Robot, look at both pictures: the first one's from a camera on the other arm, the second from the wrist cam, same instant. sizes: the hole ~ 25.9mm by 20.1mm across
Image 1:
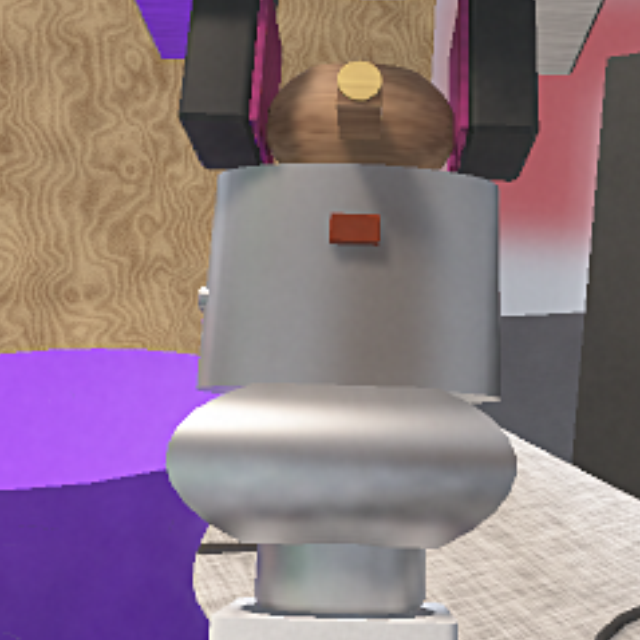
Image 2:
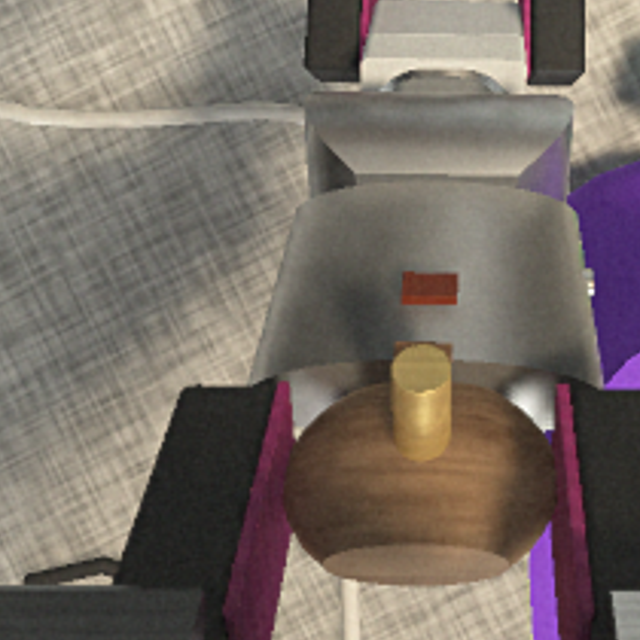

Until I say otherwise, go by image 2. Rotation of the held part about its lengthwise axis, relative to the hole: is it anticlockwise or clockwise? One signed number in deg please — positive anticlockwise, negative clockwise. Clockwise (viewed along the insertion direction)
0
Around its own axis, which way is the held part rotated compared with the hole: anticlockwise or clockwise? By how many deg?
0 deg
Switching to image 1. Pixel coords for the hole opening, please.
(338, 609)
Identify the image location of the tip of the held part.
(339, 606)
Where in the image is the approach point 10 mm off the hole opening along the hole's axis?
(342, 530)
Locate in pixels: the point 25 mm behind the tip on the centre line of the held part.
(348, 416)
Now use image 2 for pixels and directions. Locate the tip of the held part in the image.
(442, 114)
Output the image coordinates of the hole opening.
(443, 115)
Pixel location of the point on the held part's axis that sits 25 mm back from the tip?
(437, 203)
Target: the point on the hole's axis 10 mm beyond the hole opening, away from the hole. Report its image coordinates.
(441, 148)
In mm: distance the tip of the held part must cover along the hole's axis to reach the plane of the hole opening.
0.4 mm
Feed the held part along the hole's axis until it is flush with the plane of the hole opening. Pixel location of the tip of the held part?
(442, 112)
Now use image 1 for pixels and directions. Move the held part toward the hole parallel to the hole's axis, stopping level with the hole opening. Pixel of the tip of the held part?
(339, 609)
